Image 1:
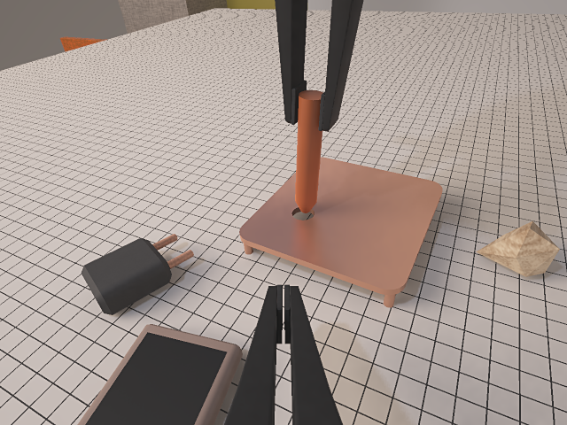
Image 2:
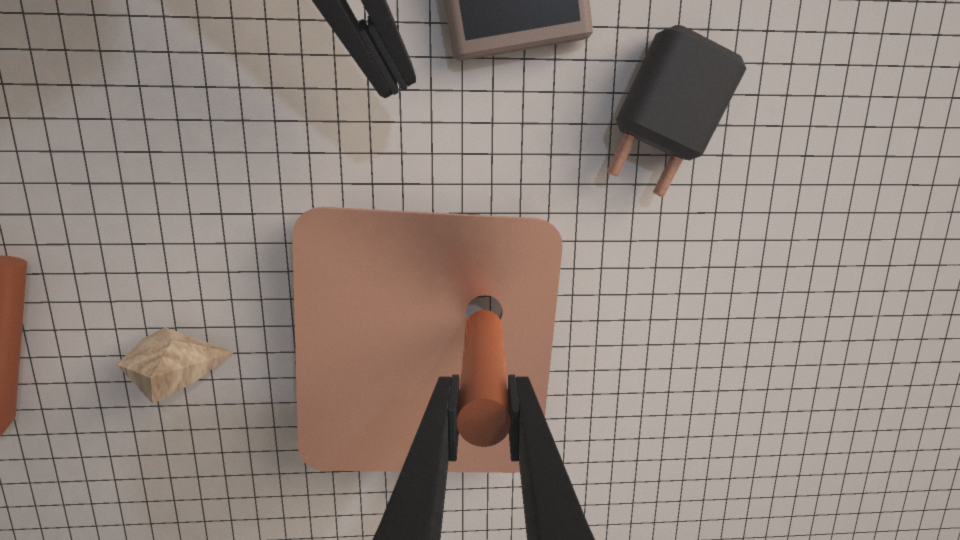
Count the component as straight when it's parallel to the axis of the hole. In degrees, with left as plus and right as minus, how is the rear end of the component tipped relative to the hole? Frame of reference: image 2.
+4.1°
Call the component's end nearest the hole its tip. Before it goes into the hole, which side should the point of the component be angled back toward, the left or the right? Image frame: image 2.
It should be angled back toward the left.
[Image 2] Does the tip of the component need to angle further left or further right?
Further left
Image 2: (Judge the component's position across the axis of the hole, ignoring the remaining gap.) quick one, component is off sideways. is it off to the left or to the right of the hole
to the left
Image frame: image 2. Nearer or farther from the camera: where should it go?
nearer
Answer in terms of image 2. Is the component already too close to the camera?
No
